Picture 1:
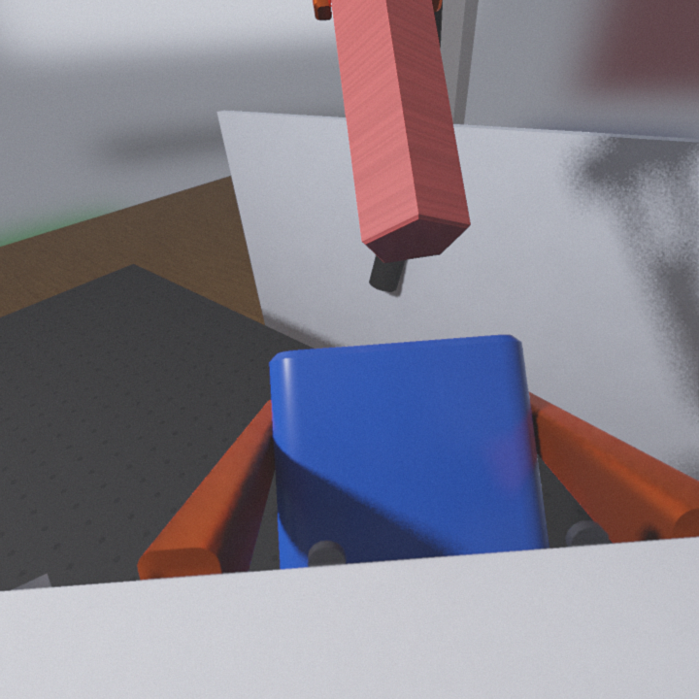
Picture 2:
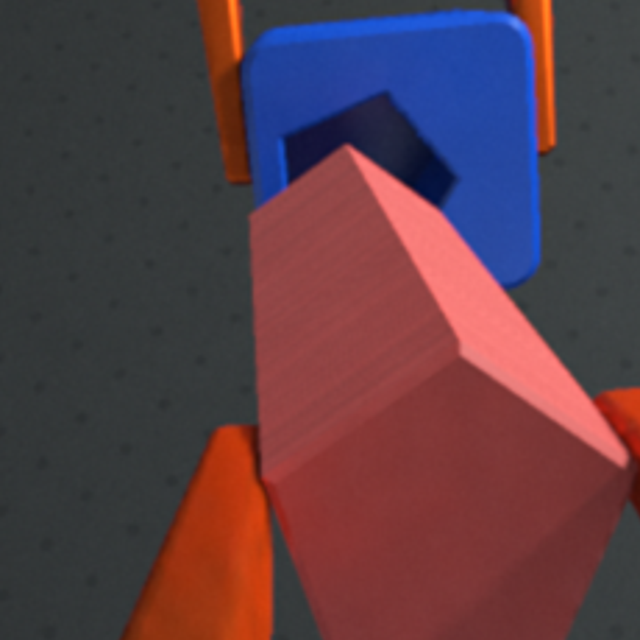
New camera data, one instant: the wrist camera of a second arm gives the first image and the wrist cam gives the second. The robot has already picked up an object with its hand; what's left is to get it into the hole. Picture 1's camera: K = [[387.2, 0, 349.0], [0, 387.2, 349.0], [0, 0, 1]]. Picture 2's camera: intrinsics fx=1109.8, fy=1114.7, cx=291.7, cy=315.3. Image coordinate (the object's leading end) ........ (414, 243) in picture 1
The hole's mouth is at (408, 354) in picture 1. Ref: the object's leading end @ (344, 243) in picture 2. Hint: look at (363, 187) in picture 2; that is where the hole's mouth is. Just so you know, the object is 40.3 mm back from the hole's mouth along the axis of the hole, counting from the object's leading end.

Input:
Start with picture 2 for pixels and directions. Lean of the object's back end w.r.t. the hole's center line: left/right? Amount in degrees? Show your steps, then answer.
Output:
Tip at (344, 243)
50 mm back along its center line: (373, 321)
If it were straight, that would be at (361, 311)
The difference has a component of 13.1 px right
At about 6.4 px/mm, that's 13.1 / 6.4 = 2.0 mm
Its back end leans asin(2.0 / 50) = 2° that way, so its tip points left
Final answer: right, 2°
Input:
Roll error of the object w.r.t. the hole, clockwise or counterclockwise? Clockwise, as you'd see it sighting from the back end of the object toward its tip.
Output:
counterclockwise
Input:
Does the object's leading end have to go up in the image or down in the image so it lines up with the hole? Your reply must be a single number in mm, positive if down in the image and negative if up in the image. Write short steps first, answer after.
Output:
Tip at (344, 243), hole at (363, 187)
Gap along the axis ≈ 40.3 mm
Pushed straight in, it lands at (335, 207)
Its miss has a component of 19.5 px down in the image
Scale that way ≈ 4.26 px/mm
Offset = 19.5 / 4.26 = 4.6 mm
Final answer: -4.6
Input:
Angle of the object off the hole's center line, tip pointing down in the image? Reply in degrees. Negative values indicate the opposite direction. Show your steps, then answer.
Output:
Tip at (344, 243)
50 mm back along its center line: (373, 321)
If it were straight, that would be at (361, 311)
The difference has a component of 10.5 px down in the image
At about 6.18 px/mm, that's 10.5 / 6.18 = 1.7 mm
Its back end leans asin(1.7 / 50) = 2° that way, so its tip points up in the image
Final answer: -2
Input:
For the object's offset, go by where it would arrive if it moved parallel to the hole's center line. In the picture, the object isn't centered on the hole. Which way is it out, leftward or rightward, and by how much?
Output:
Leftward, 6.4 mm
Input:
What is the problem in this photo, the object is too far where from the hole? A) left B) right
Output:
A
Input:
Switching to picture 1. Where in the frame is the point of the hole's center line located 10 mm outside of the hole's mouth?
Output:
(405, 325)
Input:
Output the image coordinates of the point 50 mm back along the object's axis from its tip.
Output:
(396, 120)
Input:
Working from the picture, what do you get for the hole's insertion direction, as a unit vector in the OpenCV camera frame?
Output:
[0.08, 0.99, -0.12]
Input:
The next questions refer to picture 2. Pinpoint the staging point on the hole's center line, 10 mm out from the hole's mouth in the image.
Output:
(366, 194)
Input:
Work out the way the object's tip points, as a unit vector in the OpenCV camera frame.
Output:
[-0.05, -0.31, 0.95]
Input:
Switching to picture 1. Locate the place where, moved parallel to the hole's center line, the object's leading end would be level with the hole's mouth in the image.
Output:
(426, 354)
